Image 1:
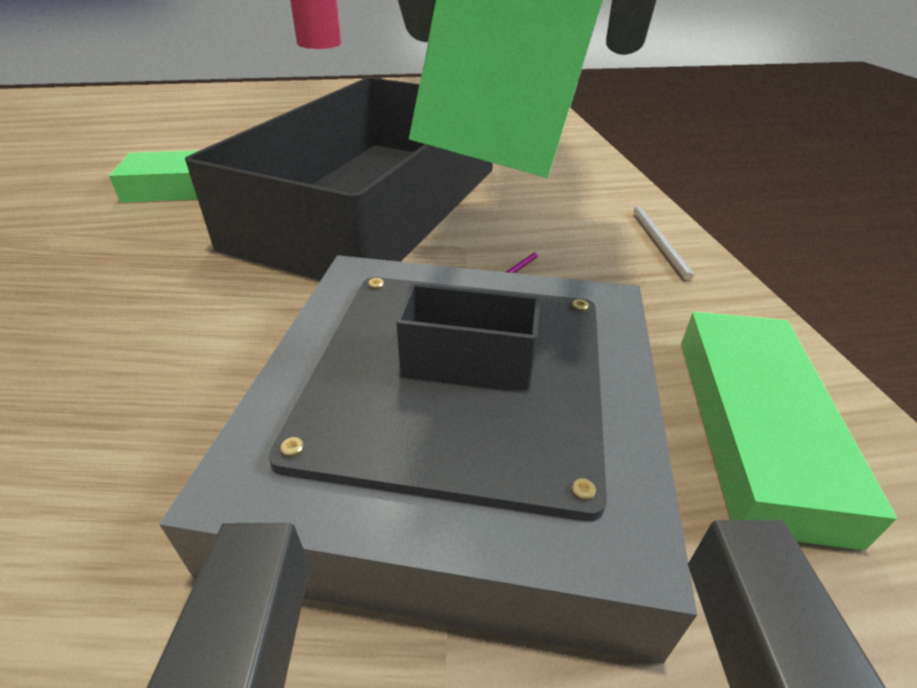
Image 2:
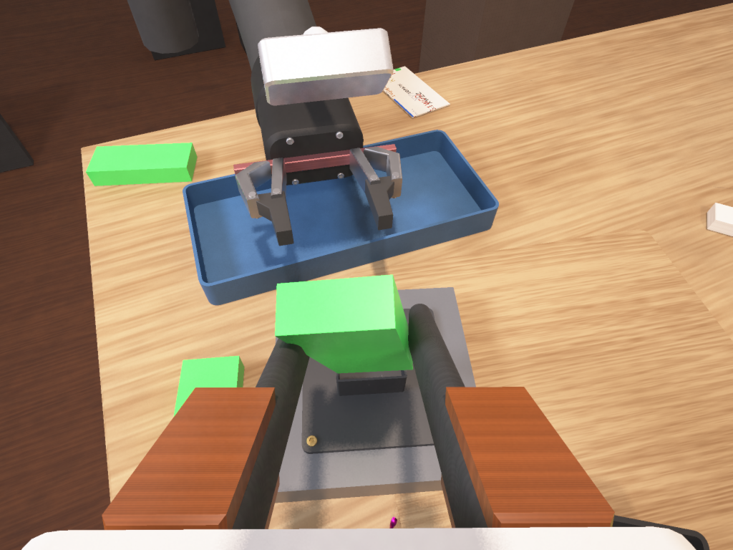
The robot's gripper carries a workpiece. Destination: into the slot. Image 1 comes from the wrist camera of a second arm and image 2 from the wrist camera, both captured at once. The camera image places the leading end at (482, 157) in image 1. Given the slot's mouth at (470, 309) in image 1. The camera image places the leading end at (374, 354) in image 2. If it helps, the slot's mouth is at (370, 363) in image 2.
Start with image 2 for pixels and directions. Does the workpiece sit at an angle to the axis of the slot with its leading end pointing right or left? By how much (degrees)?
9 deg right
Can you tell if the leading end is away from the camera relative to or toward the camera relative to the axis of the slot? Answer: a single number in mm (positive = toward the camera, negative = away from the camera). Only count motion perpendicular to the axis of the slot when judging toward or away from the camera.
13.8
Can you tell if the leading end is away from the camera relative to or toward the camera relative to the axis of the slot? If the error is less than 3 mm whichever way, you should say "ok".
Toward
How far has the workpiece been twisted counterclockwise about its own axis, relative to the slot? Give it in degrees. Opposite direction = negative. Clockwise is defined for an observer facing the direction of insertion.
-4
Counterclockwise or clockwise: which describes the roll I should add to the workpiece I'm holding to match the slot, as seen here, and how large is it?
Counterclockwise, 4°.
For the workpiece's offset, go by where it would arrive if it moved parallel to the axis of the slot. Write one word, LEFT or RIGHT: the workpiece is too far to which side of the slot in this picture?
RIGHT
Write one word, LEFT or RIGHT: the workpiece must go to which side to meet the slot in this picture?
LEFT
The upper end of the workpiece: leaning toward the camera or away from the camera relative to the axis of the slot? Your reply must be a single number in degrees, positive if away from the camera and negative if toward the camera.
-18
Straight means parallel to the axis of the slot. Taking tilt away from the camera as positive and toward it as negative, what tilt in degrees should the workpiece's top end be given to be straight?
+18°
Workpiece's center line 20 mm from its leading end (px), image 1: (504, 71)
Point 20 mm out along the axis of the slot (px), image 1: (472, 245)
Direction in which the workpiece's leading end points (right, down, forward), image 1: [-0.24, 0.88, 0.41]
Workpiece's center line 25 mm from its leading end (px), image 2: (366, 344)
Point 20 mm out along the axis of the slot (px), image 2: (371, 345)
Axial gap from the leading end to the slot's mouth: 37.7 mm
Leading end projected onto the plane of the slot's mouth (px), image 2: (372, 387)
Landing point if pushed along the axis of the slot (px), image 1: (476, 282)
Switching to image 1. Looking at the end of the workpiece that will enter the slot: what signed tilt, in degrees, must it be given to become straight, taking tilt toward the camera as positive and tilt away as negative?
-16°
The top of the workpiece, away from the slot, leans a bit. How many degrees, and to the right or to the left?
12° to the right
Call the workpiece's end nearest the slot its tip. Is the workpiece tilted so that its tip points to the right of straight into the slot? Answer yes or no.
no
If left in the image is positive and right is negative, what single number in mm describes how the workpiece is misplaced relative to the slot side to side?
-1.7 mm
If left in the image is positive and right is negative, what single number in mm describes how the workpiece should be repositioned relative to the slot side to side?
+1.7 mm
